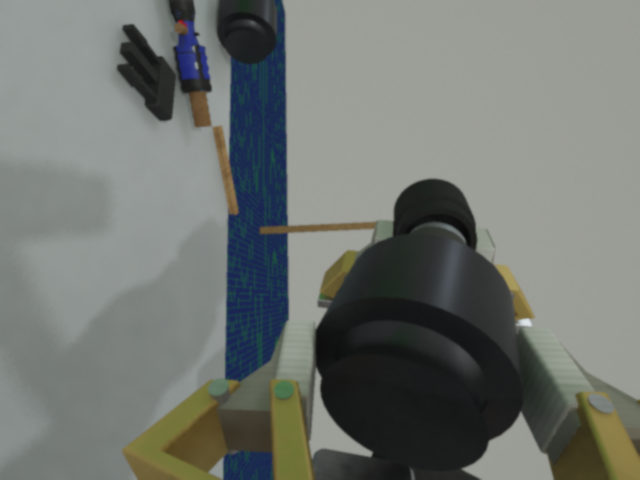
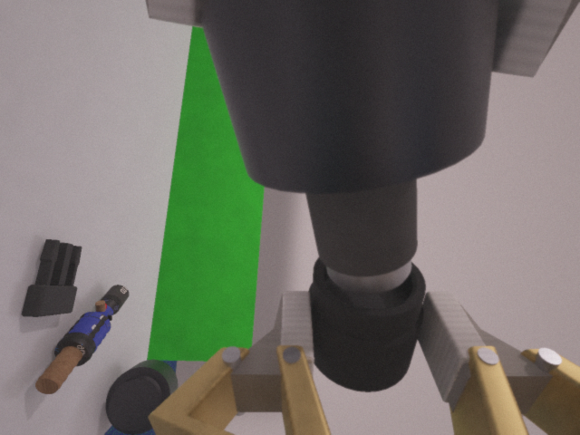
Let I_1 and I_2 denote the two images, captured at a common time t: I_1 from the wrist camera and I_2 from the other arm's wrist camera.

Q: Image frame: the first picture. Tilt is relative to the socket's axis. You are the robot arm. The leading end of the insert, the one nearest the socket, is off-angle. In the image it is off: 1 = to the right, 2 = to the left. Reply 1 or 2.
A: 1
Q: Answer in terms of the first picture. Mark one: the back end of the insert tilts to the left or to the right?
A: left
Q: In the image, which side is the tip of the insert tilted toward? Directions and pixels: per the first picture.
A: Right
